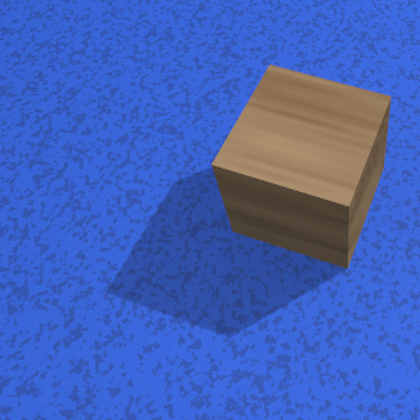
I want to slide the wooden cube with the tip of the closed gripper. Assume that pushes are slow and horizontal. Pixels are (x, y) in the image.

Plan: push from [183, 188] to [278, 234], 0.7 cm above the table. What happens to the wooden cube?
It slides, and turns counterclockwise by about 50° (seen from above).
